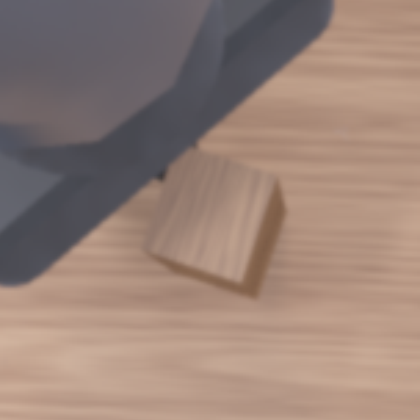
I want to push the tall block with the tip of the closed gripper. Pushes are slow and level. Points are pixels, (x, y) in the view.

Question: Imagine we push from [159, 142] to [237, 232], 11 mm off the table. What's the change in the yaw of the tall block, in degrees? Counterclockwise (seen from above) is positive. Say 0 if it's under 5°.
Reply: -31
